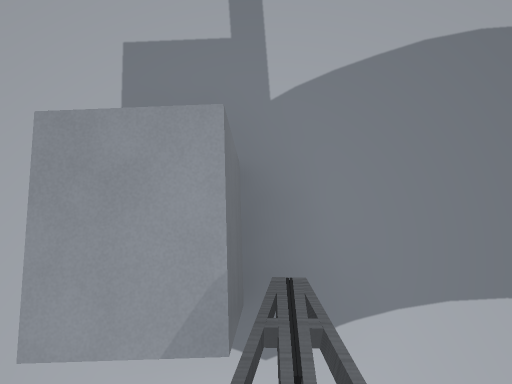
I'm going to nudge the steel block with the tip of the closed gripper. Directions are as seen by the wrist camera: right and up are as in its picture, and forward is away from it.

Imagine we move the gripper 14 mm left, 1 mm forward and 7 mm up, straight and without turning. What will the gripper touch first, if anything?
The steel block

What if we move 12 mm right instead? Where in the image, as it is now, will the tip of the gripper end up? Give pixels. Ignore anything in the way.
(321, 286)

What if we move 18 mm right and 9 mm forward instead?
(332, 280)
